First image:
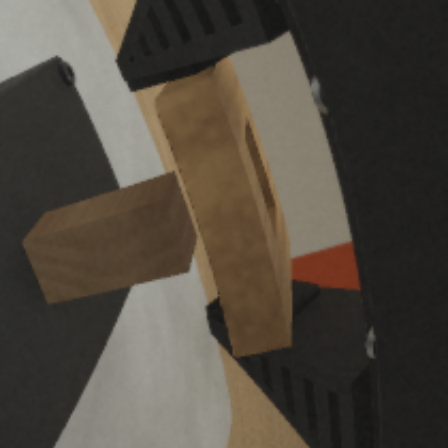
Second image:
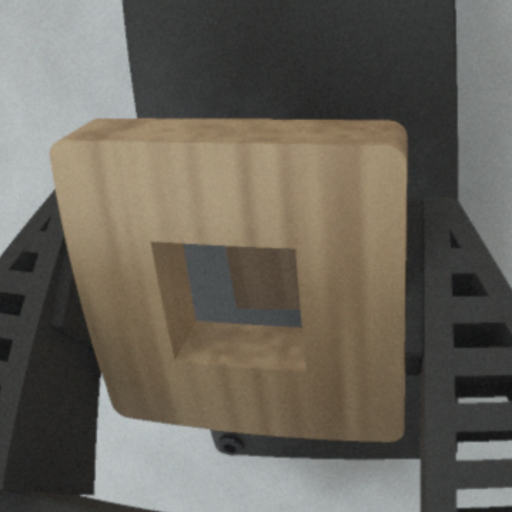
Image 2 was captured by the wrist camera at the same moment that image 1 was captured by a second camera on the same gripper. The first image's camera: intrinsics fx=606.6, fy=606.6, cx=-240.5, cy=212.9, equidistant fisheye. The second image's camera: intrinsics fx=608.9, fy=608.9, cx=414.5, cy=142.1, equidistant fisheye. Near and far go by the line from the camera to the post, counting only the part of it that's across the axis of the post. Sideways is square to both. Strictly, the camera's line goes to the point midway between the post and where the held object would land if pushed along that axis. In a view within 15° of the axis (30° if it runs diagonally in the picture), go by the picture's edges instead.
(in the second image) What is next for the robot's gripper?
Turn the gripped workpiece 3° counterclockwise, as seen from its back end. Move the gripped workpiece 3.4 mm right and 2.5 mm away from the camera. Then slide it straight on.

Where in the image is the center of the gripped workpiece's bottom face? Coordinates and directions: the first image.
[213, 192]

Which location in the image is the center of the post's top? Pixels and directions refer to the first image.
[182, 219]

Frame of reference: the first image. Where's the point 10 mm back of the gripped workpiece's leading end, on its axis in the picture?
[261, 176]

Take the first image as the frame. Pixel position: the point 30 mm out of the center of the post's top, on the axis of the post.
[330, 172]

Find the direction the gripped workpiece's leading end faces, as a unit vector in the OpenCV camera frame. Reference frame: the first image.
[-0.57, 0.27, 0.78]

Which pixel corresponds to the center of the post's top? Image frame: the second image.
[273, 270]

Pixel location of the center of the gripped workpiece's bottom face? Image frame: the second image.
[248, 271]

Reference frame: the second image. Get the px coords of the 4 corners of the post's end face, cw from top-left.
[222, 229], [314, 228], [324, 309], [236, 308]

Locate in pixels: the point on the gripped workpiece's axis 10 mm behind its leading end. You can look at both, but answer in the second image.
[229, 309]

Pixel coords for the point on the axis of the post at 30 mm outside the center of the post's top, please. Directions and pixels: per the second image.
[223, 400]

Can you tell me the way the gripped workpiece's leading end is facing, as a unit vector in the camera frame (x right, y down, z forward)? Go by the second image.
[0.00, -0.31, 0.95]

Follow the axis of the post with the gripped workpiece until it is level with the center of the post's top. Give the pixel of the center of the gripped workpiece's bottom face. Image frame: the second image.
[258, 248]

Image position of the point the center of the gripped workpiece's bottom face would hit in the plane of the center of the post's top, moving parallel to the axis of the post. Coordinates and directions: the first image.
[181, 202]
